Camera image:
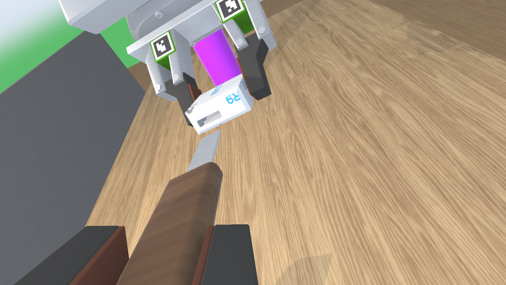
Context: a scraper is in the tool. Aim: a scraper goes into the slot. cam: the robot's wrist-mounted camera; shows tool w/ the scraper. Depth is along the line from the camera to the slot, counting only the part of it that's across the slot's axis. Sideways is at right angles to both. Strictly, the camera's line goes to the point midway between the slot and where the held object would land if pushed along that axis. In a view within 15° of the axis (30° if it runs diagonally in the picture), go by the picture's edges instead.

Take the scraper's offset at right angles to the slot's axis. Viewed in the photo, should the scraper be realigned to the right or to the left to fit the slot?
Left

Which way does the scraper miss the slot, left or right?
right

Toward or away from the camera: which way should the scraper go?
Toward the camera

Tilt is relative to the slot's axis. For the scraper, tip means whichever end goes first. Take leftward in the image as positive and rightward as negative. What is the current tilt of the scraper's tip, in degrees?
3°

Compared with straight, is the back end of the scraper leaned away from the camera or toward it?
Toward the camera

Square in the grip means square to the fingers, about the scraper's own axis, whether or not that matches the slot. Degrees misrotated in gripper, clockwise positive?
-26°

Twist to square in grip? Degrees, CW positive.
+26°

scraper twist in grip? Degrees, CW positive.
-26°
